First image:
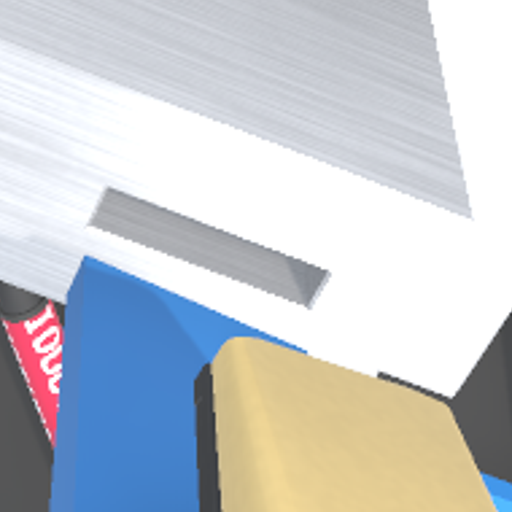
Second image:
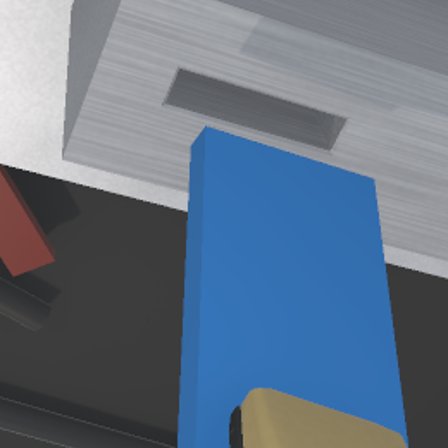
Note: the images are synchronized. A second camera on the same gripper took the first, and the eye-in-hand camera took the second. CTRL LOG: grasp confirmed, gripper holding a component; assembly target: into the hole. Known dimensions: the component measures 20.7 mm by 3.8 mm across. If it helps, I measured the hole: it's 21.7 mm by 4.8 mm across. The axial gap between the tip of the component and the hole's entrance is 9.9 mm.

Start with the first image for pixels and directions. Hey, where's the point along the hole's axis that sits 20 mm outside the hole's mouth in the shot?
(194, 419)

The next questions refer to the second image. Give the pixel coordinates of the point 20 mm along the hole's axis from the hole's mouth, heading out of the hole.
(290, 213)

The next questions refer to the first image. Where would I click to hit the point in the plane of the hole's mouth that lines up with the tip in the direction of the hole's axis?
(194, 245)

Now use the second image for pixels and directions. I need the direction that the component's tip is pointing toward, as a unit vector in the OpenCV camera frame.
[0.02, -0.75, 0.67]

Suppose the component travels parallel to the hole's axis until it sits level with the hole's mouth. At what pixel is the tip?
(268, 116)

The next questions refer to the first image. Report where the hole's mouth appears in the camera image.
(208, 251)

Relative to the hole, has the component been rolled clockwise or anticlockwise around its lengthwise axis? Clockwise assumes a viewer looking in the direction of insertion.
Clockwise

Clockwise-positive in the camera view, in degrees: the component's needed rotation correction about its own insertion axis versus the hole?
-3°

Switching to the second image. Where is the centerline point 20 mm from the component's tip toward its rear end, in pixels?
(291, 332)

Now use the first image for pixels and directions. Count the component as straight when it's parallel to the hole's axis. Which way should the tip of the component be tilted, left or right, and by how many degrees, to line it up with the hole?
Right, 6 degrees

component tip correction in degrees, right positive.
6

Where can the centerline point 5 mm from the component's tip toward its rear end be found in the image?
(191, 346)

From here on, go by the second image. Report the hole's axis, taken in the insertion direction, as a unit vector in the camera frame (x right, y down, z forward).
[-0.11, -0.47, 0.87]

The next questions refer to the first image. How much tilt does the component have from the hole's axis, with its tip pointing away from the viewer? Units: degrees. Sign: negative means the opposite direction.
+20

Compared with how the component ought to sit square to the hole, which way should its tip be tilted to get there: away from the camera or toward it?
Toward it

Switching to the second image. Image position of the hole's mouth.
(258, 112)

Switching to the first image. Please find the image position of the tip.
(187, 321)

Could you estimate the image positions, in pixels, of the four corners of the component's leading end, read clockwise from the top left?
(85, 253), (306, 349), (288, 388), (66, 293)

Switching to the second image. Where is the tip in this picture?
(284, 161)
